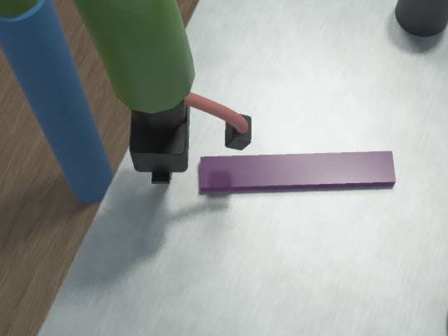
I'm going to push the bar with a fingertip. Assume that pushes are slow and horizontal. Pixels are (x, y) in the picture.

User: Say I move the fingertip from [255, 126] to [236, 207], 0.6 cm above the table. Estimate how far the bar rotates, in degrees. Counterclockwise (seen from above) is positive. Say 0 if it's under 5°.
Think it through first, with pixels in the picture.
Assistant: In the picture, it goes mostly down.
The center of mass is at [297, 171].
The push's line passes left of the center of mass.
Pushing down, left of the center of mass, turns it counterclockwise.
Answer: 29
